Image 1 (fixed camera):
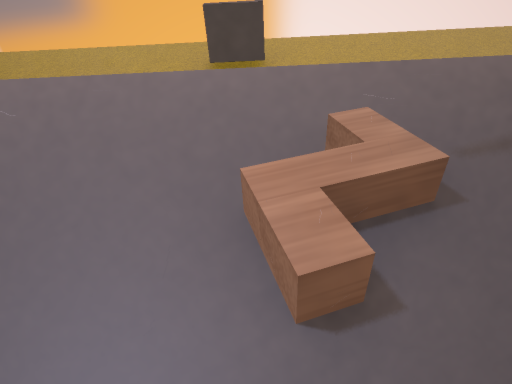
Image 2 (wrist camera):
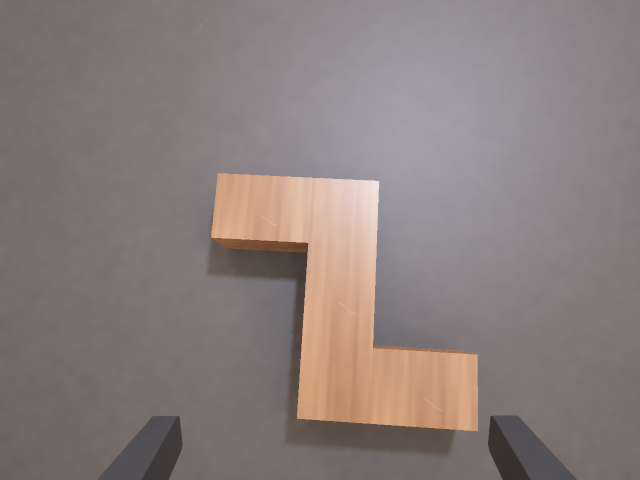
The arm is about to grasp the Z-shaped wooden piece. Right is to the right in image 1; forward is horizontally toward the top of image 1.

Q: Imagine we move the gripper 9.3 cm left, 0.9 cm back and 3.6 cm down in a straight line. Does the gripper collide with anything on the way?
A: No
